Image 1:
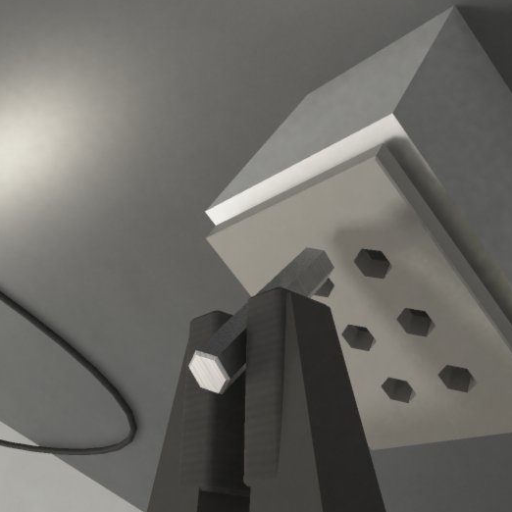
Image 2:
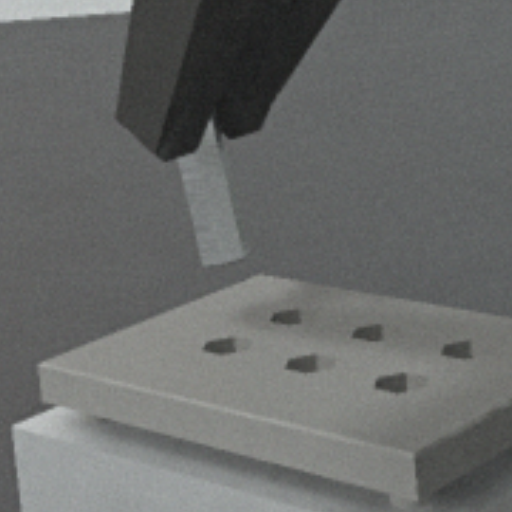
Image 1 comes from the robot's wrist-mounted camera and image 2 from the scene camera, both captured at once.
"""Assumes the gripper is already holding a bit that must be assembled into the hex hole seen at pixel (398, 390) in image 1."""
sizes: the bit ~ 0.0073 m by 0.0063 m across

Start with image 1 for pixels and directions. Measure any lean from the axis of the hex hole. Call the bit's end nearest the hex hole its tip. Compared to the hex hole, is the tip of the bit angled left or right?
Right.

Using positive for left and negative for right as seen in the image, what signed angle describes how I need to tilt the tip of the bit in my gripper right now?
8°

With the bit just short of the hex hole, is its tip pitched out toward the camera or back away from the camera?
Back away from the camera

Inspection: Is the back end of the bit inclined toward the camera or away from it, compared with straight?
The back end is inclined 8° toward the camera.

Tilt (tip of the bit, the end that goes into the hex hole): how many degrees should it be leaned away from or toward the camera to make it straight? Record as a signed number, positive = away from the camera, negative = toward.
-8°

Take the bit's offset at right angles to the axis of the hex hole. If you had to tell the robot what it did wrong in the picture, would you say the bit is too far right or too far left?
I'd say it's too far left.

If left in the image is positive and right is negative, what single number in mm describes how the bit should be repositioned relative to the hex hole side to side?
-23.7 mm

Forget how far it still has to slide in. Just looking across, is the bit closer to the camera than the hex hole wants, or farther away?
closer

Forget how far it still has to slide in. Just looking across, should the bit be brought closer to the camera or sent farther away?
farther away
